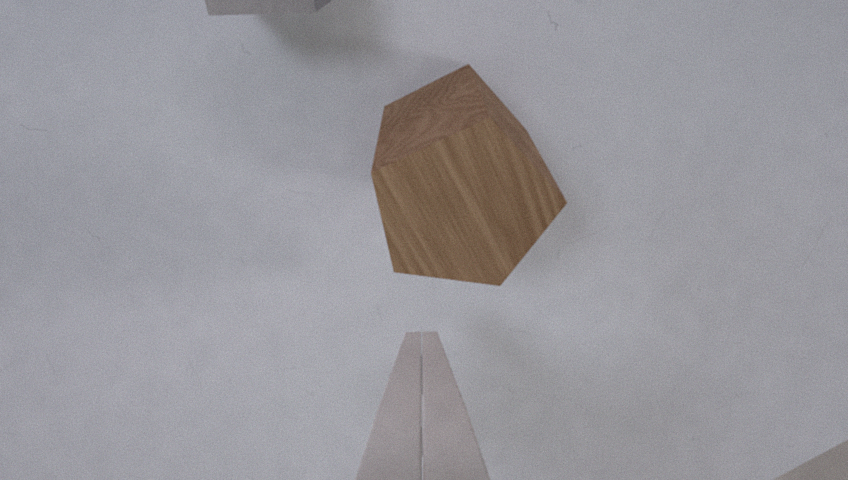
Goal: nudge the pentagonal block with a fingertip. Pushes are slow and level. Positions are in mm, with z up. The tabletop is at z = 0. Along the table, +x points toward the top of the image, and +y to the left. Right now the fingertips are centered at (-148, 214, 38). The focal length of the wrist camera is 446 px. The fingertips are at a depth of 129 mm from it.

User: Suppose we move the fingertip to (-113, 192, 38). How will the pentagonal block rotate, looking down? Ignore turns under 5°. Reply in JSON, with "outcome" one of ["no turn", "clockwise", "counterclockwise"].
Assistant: {"outcome": "counterclockwise"}

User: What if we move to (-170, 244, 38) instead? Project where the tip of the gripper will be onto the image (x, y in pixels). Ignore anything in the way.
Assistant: (328, 397)

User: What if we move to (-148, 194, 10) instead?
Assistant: (479, 285)
